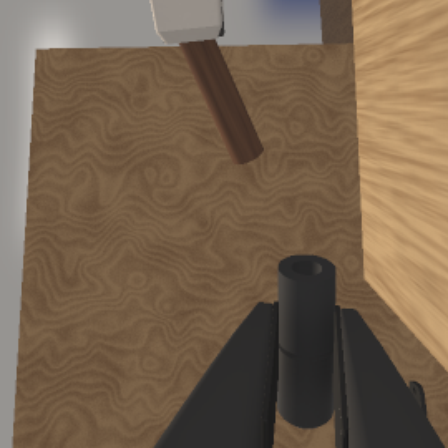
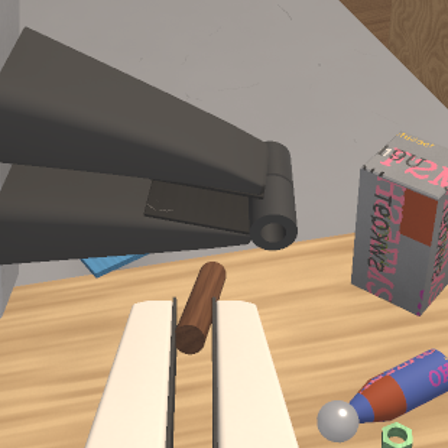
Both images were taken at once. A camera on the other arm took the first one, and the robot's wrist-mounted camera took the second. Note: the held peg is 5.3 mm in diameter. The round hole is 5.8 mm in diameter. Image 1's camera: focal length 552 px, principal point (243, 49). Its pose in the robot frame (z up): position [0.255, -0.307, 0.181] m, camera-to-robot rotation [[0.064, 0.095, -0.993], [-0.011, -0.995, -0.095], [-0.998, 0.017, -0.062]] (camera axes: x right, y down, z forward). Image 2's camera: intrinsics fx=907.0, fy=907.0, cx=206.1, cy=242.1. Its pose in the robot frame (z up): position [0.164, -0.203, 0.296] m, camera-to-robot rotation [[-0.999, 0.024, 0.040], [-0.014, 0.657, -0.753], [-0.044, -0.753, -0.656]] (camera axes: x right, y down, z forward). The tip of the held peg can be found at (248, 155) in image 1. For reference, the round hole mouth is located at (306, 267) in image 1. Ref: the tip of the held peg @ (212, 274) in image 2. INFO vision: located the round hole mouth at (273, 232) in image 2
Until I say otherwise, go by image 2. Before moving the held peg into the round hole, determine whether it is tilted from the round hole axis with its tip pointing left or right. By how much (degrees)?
right, 5.9°

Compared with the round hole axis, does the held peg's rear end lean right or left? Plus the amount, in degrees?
left, 5.9°

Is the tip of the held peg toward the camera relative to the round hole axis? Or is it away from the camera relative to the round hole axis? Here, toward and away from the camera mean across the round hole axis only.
toward

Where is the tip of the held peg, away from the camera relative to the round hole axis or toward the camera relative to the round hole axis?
toward

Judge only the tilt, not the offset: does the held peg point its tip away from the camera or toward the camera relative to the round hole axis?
away

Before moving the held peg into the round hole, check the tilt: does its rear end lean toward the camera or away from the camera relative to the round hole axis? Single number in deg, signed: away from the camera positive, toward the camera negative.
-23.3
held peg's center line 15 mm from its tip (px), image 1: (210, 71)
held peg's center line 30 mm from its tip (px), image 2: (189, 338)
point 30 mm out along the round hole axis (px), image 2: (279, 331)
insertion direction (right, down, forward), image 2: [0.01, -0.67, 0.75]
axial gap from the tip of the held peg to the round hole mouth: 26 mm
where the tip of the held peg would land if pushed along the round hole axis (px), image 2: (213, 192)
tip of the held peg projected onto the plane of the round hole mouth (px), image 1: (248, 308)

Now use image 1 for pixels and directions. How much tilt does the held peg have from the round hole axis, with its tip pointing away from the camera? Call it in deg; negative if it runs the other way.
+9.7

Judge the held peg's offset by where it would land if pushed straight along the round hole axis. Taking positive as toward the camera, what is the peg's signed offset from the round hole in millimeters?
+14 mm

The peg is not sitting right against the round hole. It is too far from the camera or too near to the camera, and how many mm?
Too near to the camera, by 14 mm.
